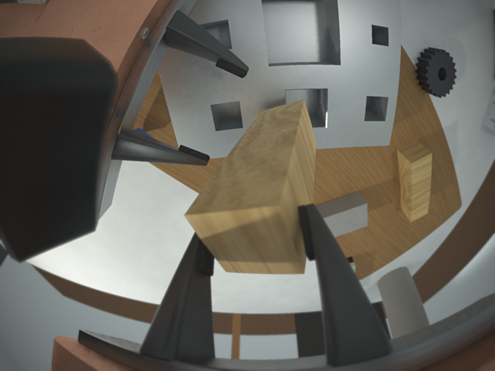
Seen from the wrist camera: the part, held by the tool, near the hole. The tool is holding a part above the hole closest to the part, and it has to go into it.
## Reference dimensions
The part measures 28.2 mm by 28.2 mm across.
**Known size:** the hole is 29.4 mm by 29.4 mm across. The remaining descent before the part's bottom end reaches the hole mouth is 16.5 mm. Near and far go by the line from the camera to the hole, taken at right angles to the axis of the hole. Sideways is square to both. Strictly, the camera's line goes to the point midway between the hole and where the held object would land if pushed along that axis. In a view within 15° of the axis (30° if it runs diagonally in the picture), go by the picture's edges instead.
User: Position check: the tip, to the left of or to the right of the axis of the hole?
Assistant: Left

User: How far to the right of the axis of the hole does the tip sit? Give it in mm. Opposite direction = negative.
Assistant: -16.3

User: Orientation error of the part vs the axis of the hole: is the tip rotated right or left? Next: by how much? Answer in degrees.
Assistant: Right, 13 degrees

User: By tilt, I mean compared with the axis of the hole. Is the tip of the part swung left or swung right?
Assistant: It's swung right.

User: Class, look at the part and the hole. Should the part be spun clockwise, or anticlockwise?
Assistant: clockwise

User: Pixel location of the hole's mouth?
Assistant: (307, 109)

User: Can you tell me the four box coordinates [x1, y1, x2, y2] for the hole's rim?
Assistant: [285, 89, 327, 129]

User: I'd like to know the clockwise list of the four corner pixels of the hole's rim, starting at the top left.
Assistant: (285, 90), (327, 89), (325, 127), (287, 129)

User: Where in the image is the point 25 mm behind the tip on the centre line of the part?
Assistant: (284, 141)

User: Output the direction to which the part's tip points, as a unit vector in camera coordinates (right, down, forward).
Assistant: [0.28, -0.58, 0.76]

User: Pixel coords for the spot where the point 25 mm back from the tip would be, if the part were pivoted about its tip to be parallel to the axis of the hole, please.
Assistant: (296, 141)

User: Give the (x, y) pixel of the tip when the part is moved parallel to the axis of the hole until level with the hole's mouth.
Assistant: (285, 117)
